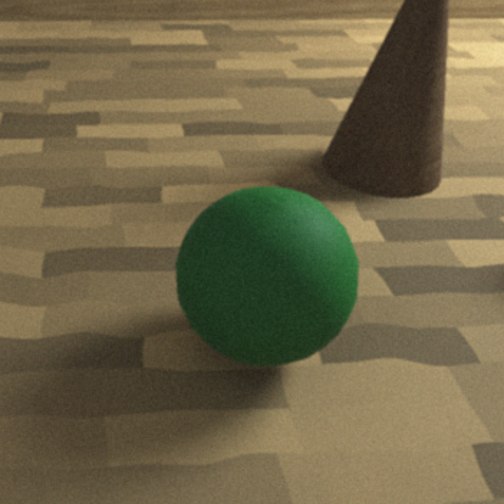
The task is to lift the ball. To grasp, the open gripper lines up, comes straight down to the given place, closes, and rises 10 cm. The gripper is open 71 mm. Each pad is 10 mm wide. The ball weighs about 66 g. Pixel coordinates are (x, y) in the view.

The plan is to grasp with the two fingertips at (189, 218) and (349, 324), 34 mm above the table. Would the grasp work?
Yes.
